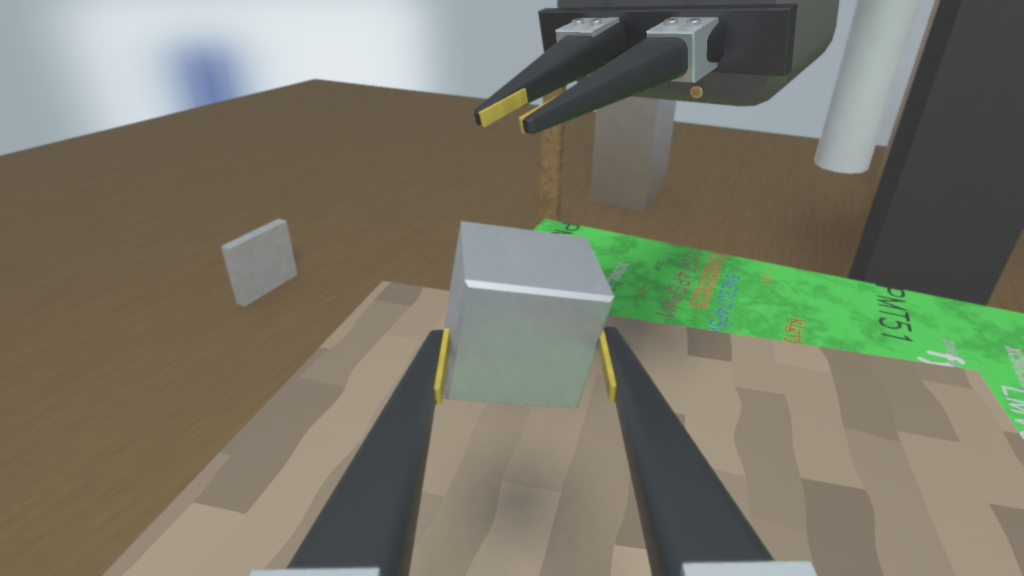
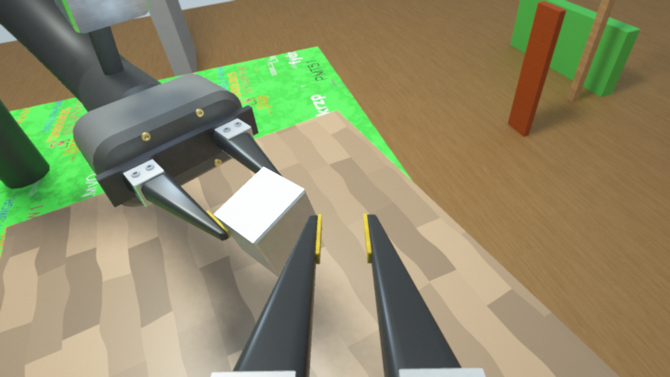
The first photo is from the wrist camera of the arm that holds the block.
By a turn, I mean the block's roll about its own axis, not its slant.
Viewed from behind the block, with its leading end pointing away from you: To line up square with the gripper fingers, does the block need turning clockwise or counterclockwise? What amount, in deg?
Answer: counterclockwise, 12°
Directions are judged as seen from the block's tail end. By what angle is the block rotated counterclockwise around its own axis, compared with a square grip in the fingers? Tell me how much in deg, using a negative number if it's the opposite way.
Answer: -12
